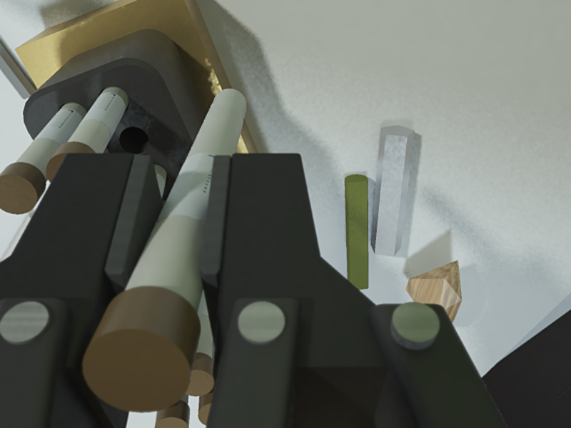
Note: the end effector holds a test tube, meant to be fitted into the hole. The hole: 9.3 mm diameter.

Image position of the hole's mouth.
[134, 140]

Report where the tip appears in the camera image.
[230, 104]

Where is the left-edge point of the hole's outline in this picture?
[119, 136]

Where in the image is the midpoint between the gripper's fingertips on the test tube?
[192, 208]

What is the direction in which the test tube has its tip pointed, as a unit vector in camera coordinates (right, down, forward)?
[0.00, -0.43, 0.90]

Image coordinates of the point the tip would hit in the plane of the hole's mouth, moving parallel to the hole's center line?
[230, 70]

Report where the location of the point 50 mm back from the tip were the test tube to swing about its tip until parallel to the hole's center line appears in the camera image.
[231, 190]

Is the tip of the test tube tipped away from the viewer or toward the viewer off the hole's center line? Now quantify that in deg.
Away, 1°

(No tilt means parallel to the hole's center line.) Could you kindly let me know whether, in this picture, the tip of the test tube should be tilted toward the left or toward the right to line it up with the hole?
The tip should be tilted toward the left.

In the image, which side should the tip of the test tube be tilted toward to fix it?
Left

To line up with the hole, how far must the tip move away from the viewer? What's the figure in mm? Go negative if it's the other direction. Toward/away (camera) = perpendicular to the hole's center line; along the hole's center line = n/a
+30

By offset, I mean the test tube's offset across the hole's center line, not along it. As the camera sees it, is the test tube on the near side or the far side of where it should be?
the near side
